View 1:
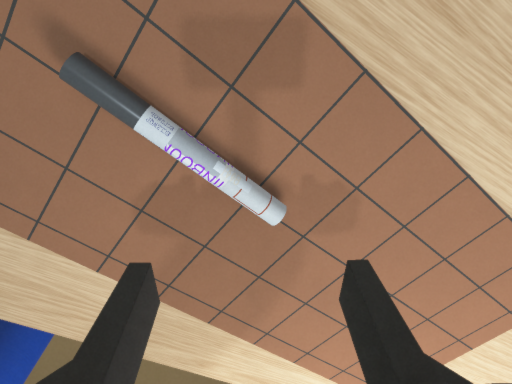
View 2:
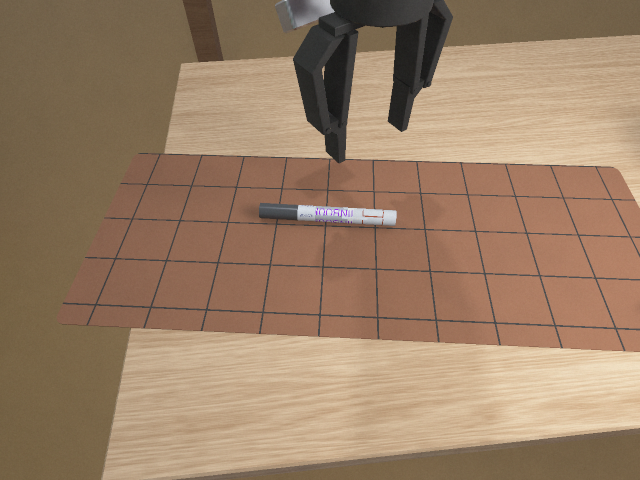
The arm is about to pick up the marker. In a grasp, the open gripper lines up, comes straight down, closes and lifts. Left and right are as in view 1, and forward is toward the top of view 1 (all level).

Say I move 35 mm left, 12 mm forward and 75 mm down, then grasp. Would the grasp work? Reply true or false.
false
